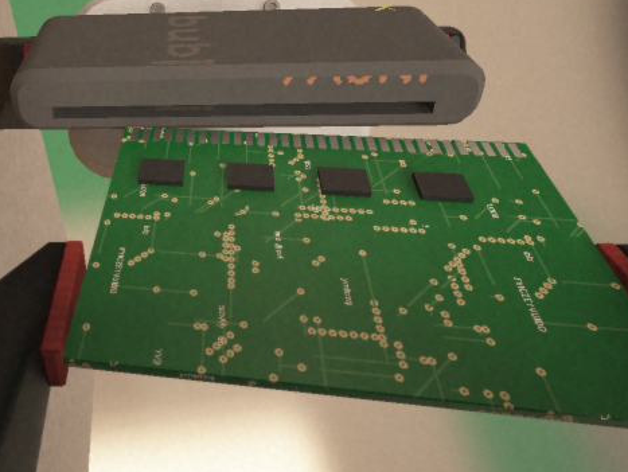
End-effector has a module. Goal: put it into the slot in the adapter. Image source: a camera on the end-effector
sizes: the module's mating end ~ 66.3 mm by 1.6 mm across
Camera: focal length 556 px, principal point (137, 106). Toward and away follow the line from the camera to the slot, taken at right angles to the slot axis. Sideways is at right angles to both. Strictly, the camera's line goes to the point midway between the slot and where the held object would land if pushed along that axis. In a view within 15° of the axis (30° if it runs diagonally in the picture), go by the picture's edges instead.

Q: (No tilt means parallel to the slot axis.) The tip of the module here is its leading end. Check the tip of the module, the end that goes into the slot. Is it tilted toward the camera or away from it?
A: Toward the camera
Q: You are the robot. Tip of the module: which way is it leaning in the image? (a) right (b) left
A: a
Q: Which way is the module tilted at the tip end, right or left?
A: Right
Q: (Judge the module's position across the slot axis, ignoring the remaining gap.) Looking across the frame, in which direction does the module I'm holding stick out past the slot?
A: To the right.
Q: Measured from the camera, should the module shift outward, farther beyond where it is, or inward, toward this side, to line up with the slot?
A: Inward
